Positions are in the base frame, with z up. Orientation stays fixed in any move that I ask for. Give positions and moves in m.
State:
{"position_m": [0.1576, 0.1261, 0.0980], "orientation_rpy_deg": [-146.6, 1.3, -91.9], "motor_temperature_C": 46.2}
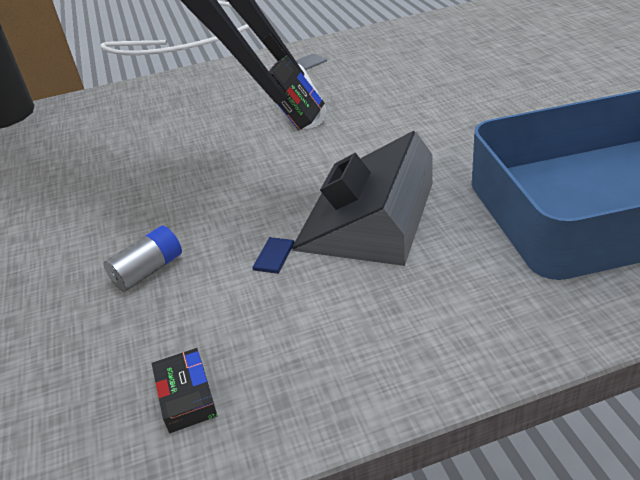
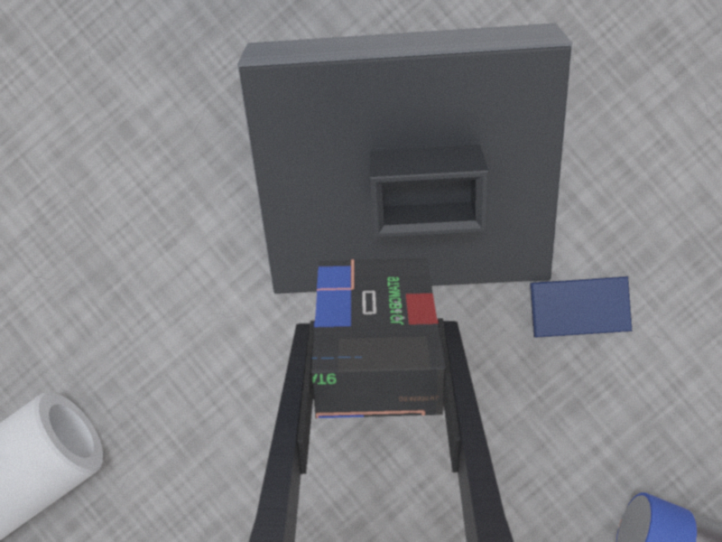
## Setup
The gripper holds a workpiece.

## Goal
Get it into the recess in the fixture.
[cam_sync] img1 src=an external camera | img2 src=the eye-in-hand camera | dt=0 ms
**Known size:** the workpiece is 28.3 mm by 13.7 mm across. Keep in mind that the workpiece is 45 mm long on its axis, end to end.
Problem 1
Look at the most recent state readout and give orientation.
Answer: [-146.6, 1.3, -91.9]

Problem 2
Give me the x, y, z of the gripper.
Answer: [0.1576, 0.1261, 0.0980]
